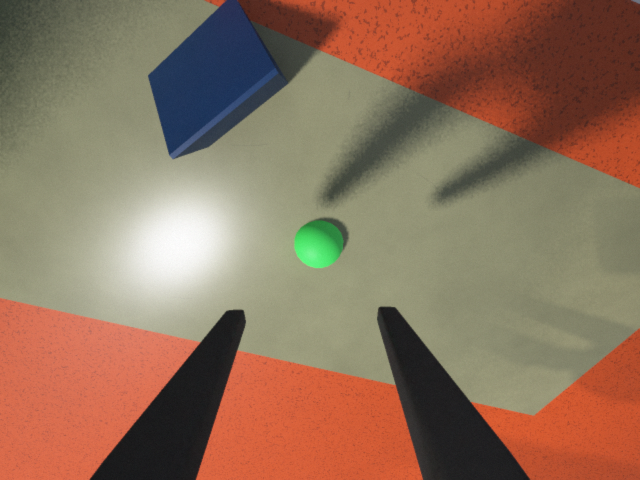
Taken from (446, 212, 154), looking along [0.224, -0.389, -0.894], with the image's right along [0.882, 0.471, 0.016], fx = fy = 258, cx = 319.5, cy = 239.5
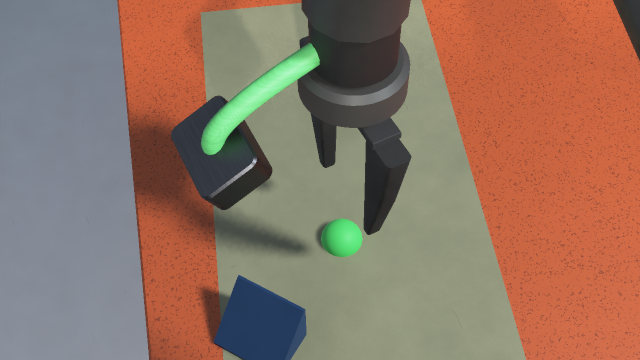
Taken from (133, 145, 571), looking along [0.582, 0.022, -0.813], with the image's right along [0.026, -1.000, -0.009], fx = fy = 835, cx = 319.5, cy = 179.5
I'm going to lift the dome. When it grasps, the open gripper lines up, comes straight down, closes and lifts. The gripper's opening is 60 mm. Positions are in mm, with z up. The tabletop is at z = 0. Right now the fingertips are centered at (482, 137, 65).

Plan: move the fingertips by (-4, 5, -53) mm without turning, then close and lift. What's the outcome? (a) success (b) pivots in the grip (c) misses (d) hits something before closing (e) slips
e
